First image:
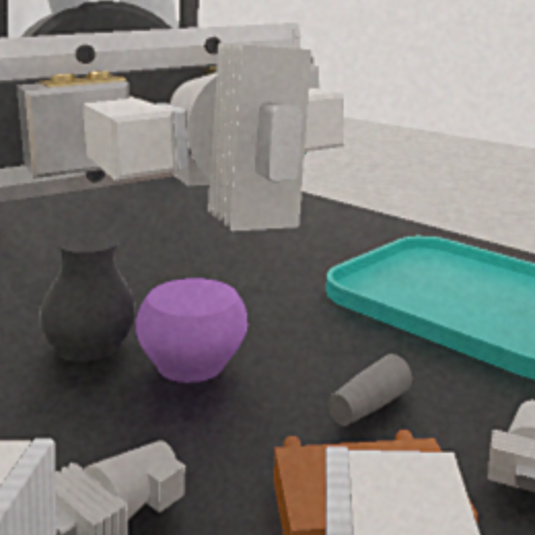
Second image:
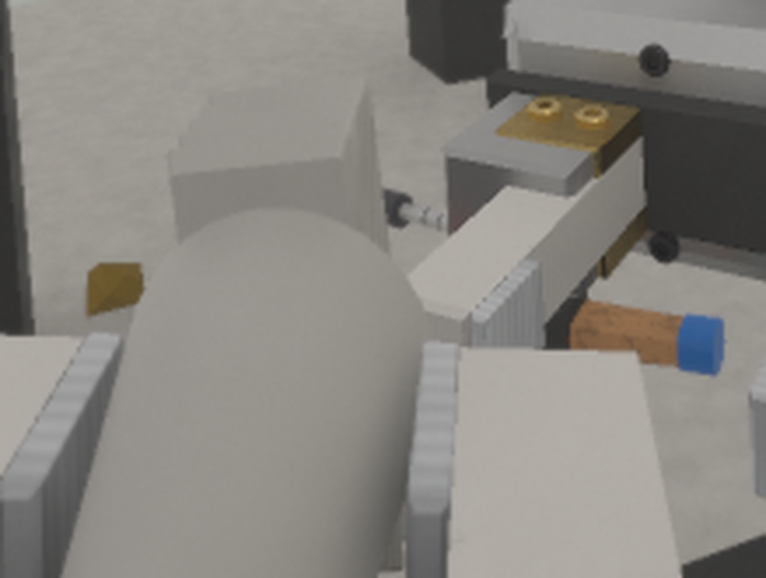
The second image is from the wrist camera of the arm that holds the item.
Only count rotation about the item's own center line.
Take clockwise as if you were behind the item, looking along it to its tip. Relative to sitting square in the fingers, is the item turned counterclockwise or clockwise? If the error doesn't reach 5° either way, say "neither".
Counterclockwise

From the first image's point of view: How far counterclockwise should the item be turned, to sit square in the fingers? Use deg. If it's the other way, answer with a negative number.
7

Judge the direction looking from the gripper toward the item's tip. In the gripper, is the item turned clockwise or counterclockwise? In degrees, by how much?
7° counterclockwise

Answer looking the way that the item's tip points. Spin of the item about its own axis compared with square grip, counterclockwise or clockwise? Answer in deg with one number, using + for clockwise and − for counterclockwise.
-7

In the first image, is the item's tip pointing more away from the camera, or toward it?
Toward
